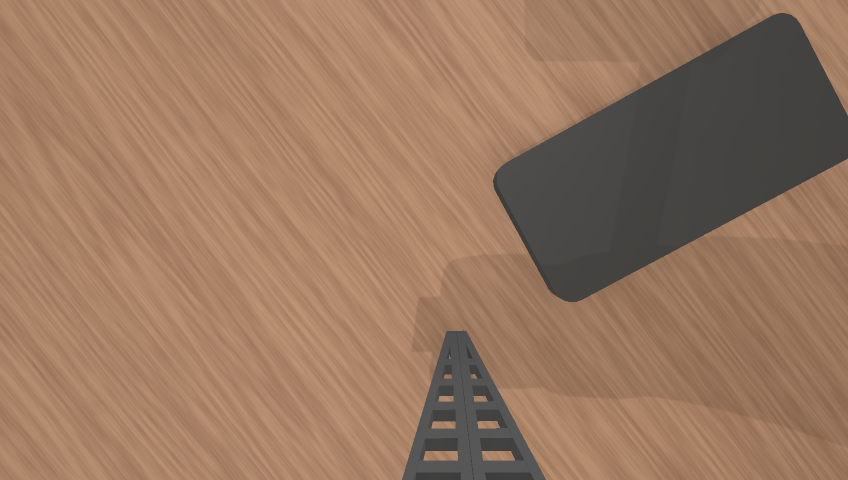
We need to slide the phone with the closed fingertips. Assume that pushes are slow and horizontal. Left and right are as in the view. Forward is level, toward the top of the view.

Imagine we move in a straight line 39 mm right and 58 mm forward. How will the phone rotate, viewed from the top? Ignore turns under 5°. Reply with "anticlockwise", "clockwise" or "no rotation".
clockwise

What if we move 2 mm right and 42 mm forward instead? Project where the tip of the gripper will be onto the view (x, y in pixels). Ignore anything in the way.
(460, 239)
